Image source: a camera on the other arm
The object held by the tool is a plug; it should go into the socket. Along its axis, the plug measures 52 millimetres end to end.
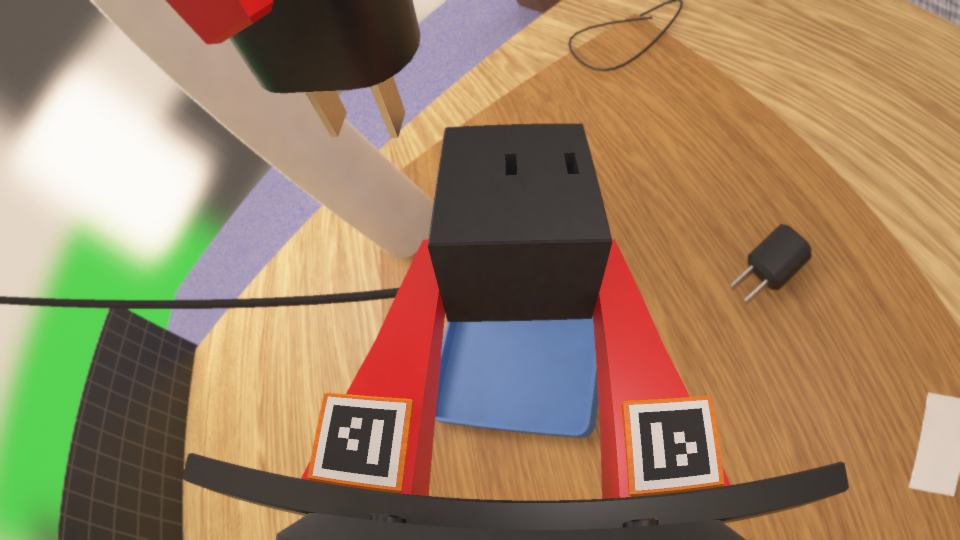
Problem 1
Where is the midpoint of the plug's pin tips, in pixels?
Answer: (368, 125)
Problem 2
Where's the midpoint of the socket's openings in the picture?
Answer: (541, 163)
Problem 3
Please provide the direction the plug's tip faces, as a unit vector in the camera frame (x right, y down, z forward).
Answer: [0.07, 0.32, 0.94]
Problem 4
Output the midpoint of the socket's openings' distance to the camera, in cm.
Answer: 9.1 cm
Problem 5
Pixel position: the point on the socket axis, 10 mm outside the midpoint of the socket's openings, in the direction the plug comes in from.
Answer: (542, 123)
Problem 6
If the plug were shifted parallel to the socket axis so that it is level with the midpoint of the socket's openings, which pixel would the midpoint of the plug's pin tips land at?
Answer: (382, 172)
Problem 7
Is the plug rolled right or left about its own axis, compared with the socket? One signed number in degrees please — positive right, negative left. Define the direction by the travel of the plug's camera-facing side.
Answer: -8
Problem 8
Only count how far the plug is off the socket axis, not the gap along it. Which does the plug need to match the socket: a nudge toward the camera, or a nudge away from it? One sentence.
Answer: It needs a nudge toward the camera.
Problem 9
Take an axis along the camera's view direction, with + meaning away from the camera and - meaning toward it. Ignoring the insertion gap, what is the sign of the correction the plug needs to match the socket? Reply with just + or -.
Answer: -
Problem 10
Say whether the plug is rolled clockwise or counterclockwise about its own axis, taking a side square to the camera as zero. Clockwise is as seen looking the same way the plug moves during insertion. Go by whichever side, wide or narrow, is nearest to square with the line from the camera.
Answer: clockwise
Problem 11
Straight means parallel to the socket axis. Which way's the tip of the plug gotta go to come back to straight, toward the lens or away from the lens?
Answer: Toward
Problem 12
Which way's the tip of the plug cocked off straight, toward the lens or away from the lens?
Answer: Away
